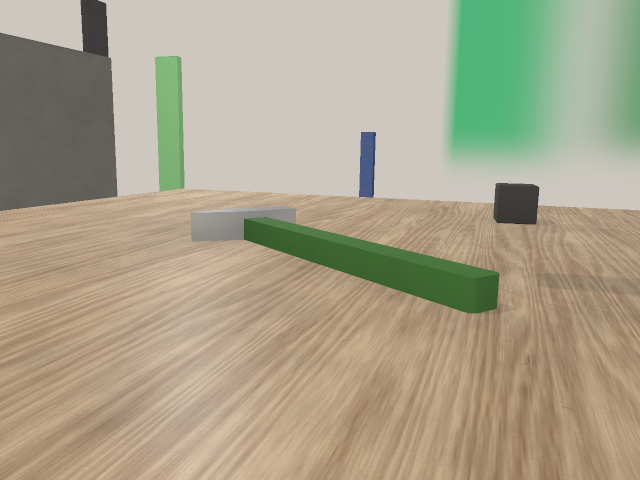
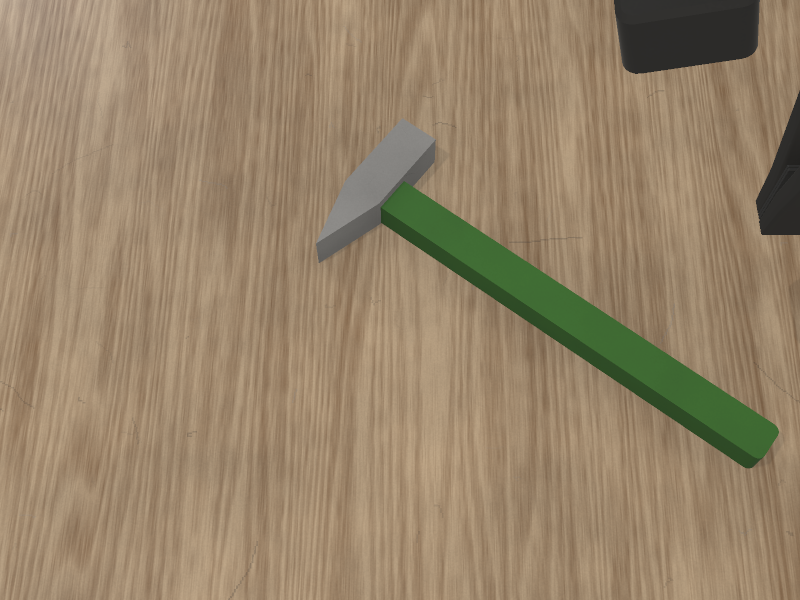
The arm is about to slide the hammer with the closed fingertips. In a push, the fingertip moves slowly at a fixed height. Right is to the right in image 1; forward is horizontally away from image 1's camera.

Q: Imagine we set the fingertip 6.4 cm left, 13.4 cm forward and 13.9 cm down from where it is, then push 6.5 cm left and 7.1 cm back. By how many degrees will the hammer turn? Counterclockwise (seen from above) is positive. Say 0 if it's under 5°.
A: -59
